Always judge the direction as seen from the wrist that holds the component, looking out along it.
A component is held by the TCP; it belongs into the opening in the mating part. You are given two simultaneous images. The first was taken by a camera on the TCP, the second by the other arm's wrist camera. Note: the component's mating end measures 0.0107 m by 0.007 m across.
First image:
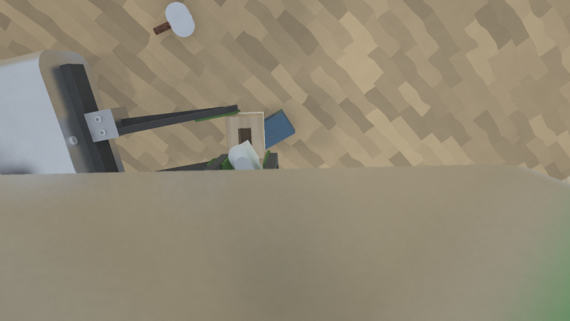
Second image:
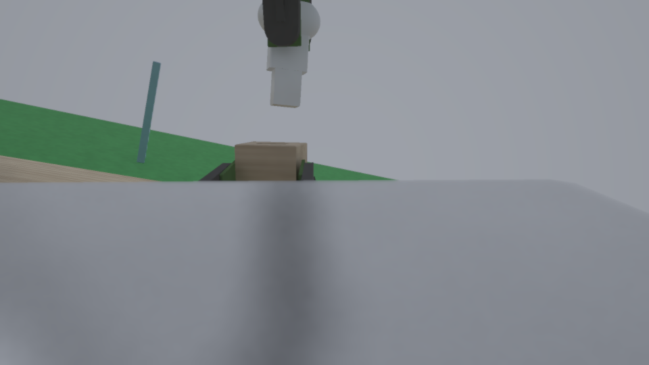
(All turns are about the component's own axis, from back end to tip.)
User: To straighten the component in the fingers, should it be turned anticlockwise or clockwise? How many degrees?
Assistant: clockwise, 28°

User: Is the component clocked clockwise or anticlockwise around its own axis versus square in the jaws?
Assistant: anticlockwise
